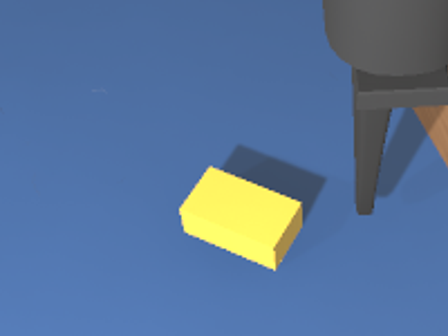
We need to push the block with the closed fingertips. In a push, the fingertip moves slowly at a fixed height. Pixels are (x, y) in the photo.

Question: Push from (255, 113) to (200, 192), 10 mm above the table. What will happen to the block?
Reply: It slides, and turns counterclockwise by about 30° (seen from above).
